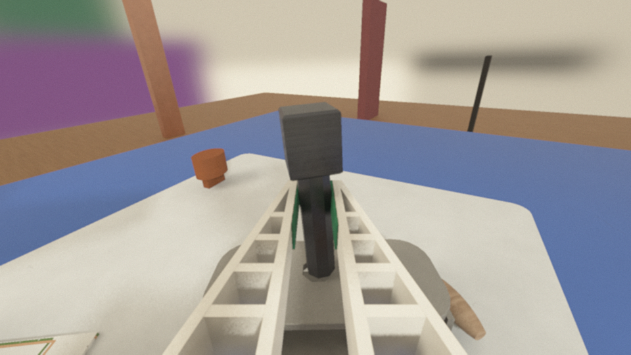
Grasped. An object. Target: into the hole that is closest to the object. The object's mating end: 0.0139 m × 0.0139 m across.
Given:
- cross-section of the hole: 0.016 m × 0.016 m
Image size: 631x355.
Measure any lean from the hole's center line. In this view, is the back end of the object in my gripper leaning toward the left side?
Yes

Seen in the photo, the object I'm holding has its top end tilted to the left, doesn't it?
Yes

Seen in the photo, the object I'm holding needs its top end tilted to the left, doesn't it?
No

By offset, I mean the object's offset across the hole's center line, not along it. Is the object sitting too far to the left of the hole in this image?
No
